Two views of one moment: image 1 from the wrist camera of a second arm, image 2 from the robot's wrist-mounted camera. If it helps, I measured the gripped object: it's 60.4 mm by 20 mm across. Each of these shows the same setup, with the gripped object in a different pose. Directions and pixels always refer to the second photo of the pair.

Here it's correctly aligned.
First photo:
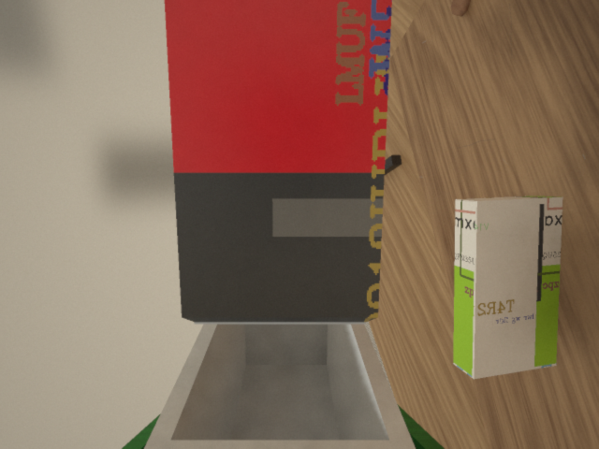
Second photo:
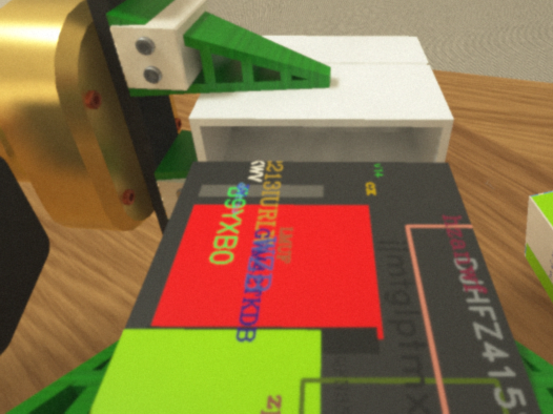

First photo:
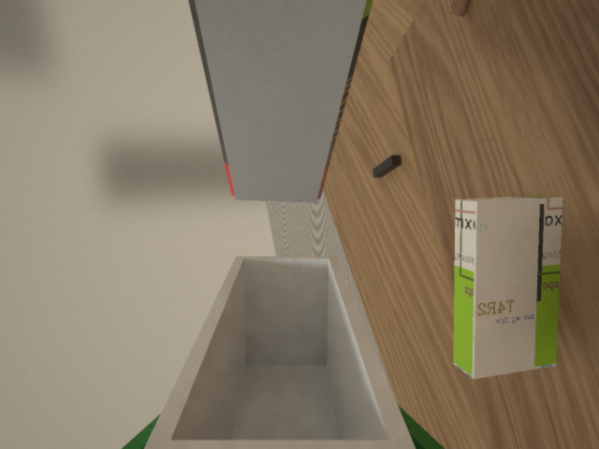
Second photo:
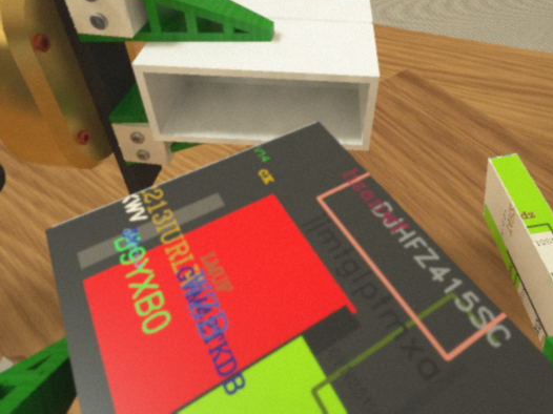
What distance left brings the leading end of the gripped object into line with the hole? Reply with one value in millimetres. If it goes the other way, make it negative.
-7
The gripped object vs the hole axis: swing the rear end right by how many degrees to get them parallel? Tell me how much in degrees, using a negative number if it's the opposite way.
-33
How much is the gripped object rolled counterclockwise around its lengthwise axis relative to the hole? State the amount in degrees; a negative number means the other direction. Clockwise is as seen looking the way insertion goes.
2
